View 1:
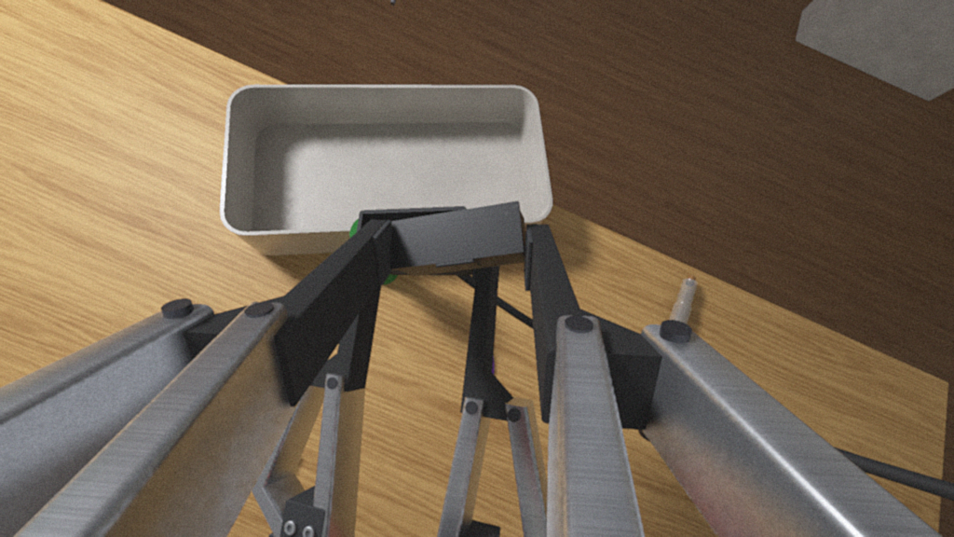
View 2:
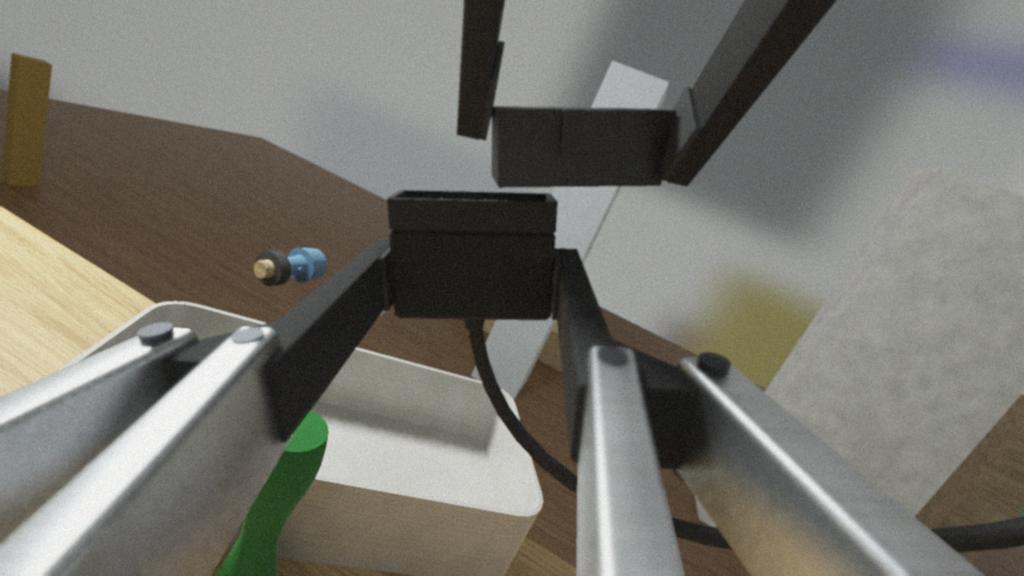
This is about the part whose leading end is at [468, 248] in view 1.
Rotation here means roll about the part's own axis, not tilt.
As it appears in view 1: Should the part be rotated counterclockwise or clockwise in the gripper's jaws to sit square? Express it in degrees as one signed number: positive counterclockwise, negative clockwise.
-7
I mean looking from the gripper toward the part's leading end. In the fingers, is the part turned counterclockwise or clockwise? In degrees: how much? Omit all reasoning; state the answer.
counterclockwise, 7 deg
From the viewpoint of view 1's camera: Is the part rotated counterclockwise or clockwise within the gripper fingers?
counterclockwise
